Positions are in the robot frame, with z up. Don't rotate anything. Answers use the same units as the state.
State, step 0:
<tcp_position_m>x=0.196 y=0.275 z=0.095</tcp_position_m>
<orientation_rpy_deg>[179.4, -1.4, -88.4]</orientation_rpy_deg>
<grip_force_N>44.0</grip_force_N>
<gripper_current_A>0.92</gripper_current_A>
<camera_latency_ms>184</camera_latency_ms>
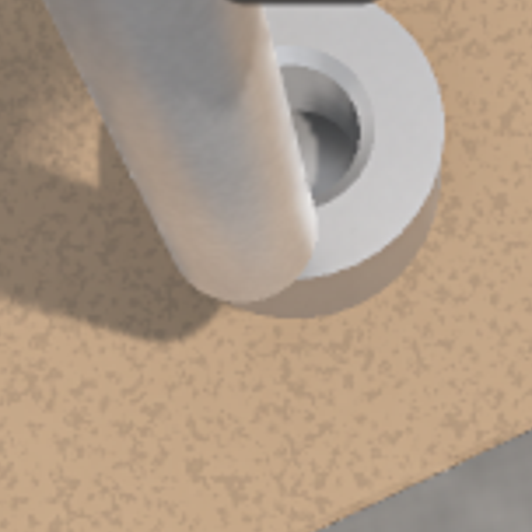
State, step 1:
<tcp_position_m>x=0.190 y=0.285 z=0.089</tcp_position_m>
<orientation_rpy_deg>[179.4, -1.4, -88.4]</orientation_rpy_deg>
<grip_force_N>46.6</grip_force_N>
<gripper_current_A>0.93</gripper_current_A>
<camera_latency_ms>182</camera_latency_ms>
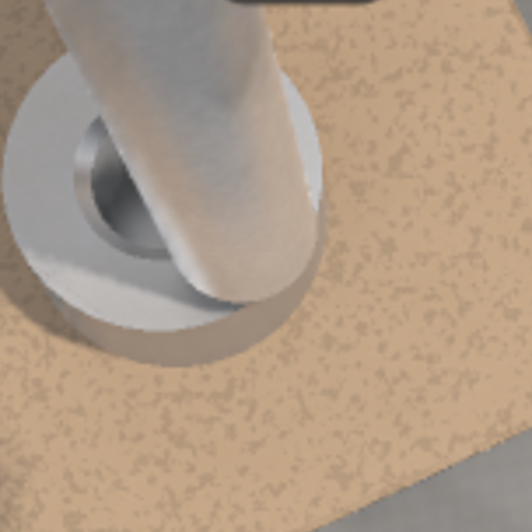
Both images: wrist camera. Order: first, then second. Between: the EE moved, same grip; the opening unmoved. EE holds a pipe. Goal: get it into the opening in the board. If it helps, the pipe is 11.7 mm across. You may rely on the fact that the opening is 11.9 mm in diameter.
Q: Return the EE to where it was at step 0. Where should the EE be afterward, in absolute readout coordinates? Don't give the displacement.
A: x=0.196 y=0.275 z=0.095
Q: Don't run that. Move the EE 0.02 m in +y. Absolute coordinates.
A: x=0.190 y=0.305 z=0.089
